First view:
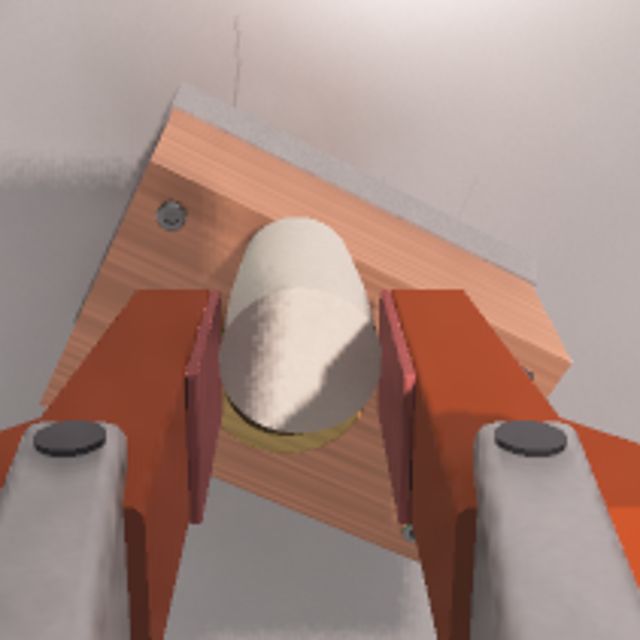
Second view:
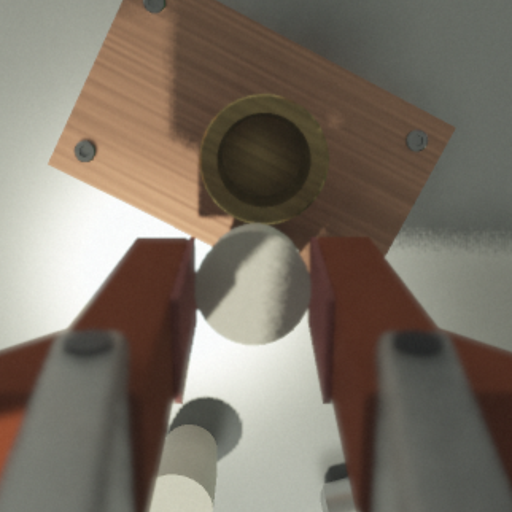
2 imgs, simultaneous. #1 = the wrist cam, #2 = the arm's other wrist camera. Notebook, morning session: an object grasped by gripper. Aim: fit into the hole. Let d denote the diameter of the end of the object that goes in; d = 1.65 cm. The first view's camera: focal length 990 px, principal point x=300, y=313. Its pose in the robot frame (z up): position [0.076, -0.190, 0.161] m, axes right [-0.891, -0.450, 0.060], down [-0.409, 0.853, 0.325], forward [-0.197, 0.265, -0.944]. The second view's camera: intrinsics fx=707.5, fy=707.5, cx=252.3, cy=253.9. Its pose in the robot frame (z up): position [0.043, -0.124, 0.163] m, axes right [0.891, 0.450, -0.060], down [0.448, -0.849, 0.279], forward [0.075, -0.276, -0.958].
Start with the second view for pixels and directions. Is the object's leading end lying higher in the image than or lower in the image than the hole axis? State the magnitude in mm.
18.3 mm lower
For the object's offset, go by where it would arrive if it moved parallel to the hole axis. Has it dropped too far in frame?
Yes
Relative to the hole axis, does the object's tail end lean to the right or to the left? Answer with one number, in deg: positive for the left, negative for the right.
1
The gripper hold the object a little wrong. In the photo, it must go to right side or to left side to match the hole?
Right side
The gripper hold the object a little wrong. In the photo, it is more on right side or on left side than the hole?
Left side
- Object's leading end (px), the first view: x=296, y=268
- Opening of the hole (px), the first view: x=285, y=383
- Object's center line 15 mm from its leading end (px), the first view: x=298, y=320
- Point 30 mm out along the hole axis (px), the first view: x=282, y=516
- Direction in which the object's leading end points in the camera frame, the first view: [-0.02, -0.44, 0.90]
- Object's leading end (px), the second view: x=255, y=260
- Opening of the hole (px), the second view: x=263, y=160
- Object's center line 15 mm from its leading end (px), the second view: x=253, y=276
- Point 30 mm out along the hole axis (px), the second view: x=267, y=167
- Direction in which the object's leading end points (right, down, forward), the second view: [0.02, -0.16, 0.99]
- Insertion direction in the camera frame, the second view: [0.00, -0.16, 0.99]
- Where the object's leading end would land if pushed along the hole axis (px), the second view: x=255, y=258
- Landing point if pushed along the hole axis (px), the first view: x=296, y=261
